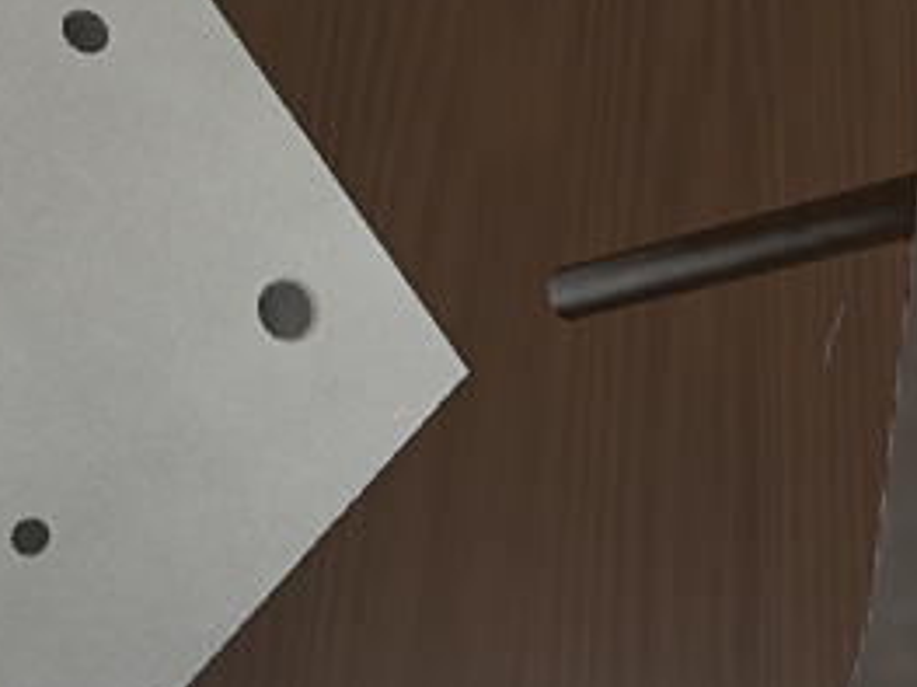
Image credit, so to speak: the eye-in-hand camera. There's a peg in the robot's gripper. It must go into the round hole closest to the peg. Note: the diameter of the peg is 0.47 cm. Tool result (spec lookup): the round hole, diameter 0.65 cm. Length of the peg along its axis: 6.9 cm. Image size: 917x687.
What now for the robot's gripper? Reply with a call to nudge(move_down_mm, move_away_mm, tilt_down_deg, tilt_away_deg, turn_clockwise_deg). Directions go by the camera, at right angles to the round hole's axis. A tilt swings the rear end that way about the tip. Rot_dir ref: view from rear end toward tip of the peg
nudge(-6.4, 3.8, -1, -2, 0)
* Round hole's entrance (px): (288, 308)
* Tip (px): (563, 294)
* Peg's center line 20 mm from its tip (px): (754, 245)
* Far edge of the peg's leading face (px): (577, 290)
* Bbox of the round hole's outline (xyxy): [260, 278, 315, 339]
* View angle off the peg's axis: 49 degrees
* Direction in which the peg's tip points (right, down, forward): [-0.83, 0.23, 0.51]
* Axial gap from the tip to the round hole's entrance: 40.9 mm
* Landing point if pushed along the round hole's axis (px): (276, 377)
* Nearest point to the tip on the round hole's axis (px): (570, 215)
